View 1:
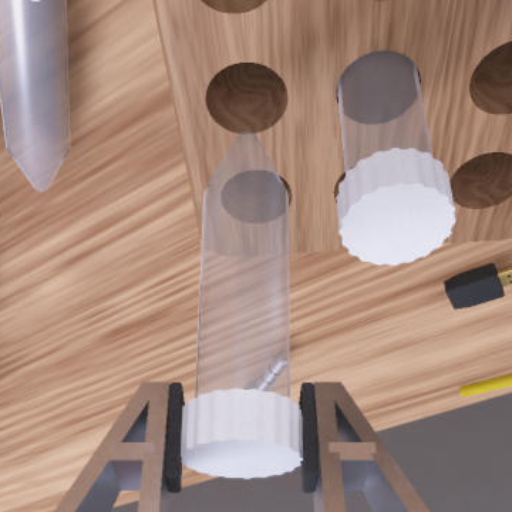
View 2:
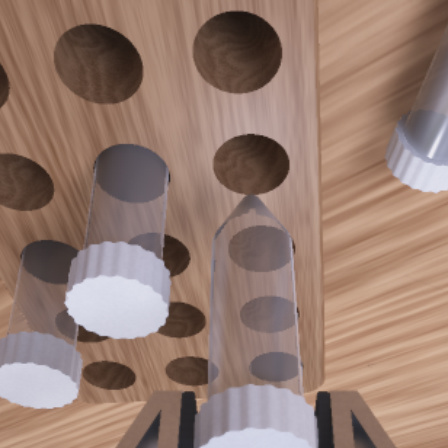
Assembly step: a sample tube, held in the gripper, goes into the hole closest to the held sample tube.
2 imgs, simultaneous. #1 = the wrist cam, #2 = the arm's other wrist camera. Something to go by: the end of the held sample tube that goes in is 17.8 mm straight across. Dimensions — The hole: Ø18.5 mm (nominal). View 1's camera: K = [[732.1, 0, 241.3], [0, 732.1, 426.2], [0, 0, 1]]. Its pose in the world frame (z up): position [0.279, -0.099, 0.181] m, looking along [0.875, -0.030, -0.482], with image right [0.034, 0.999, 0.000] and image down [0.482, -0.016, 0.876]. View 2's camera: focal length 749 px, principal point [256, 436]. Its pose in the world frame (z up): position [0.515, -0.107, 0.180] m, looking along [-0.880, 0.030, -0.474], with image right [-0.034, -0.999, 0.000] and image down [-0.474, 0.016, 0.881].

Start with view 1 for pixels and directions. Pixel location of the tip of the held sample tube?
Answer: [246, 138]

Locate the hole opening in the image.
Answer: [246, 100]

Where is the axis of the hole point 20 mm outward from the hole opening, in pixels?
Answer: [247, 162]

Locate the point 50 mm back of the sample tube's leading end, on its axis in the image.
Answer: [243, 344]

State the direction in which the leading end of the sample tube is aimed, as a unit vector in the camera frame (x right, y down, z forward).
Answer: [0.02, -0.93, 0.36]

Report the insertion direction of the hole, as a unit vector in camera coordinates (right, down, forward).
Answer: [0.00, -0.88, 0.48]

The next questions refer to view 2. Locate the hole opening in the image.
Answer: [251, 165]

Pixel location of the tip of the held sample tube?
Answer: [251, 202]

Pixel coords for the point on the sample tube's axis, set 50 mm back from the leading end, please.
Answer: [254, 364]

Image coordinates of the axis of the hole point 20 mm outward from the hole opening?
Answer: [251, 228]

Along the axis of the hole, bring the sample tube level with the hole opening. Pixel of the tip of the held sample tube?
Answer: [251, 164]

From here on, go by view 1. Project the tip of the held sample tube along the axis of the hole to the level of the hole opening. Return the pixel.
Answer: [246, 101]

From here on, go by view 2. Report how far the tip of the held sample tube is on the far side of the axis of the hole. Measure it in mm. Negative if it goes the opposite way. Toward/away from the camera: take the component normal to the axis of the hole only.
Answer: 0

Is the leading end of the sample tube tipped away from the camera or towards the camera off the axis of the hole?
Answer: away

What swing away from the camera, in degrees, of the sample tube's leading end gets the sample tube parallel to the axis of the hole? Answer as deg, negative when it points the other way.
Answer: -7.7

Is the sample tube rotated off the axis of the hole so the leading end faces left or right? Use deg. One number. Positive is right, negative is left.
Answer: -0.9
